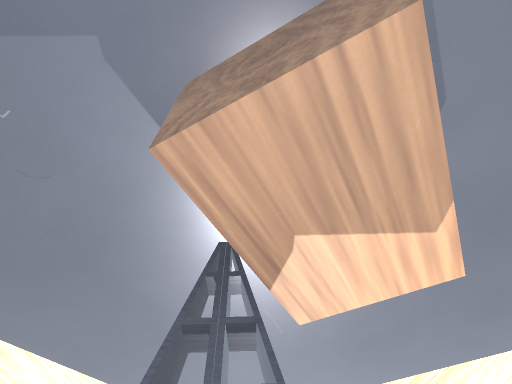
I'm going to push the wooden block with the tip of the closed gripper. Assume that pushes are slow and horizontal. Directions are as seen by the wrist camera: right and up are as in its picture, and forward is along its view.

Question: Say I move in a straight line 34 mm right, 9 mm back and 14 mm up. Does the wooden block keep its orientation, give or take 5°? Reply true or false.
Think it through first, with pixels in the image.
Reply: The push goes from (226, 246) to (313, 214).
In the image, it goes mostly right.
The center of mass is at (319, 176). Projected to the push's height, it's at (316, 168).
The push's line passes below the center of mass.
Pushing right, below the center of mass, turns it counterclockwise.
Answer: false

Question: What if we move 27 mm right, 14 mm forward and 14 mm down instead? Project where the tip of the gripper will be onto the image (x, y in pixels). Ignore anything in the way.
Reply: (288, 270)

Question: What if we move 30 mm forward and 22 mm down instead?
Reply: (232, 278)

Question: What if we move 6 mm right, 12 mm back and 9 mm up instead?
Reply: (238, 227)
